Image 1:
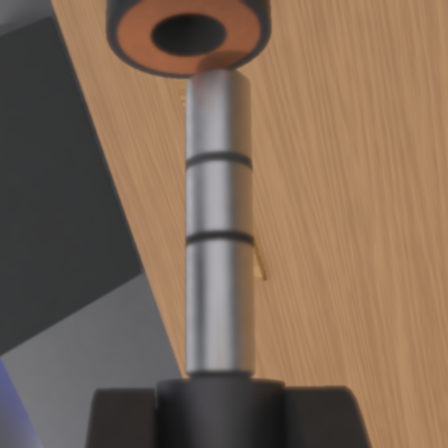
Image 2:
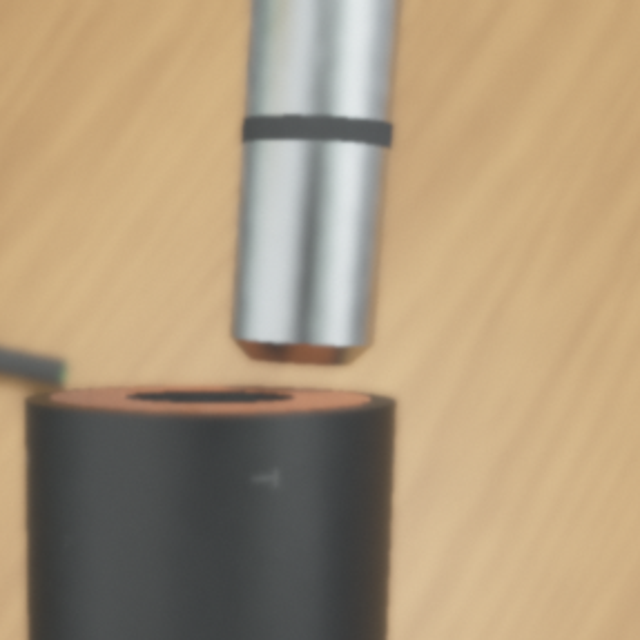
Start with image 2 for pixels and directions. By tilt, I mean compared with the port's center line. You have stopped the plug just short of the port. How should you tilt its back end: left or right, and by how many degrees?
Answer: Left, 3°

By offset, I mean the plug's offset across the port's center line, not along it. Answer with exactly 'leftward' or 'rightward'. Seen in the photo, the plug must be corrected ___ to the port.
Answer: leftward

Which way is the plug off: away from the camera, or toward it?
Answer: away
